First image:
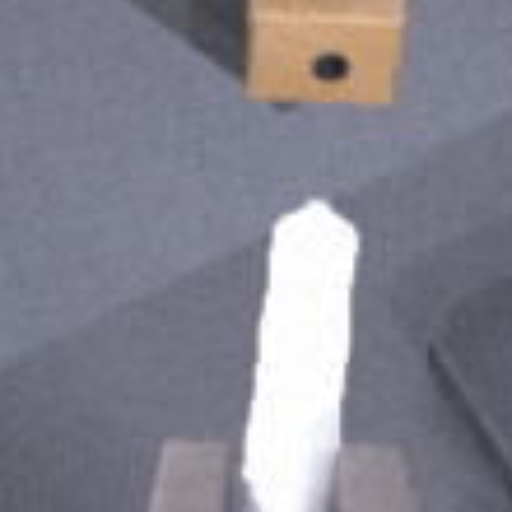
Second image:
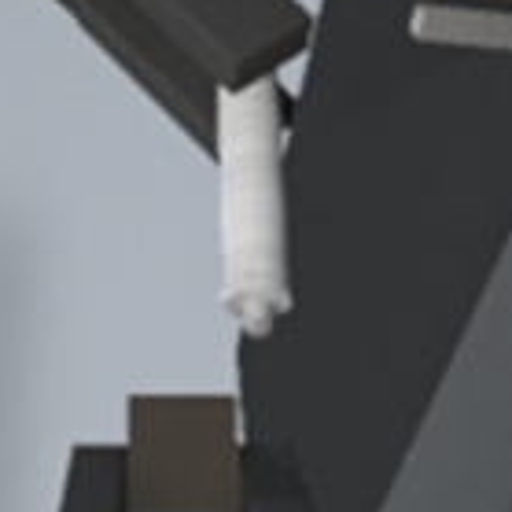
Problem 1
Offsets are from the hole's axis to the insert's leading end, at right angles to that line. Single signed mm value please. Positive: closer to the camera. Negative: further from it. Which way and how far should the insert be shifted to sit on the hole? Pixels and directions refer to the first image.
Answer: 10.4
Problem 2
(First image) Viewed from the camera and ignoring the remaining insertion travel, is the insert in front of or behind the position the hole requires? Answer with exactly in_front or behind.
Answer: behind
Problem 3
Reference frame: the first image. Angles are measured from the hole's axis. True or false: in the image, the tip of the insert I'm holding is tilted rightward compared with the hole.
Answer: True
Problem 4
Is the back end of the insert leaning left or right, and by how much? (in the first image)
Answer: Left, 5°
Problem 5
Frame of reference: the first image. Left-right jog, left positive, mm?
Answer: -1.8 mm
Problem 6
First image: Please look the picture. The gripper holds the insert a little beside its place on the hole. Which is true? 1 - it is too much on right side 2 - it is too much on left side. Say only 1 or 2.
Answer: 2
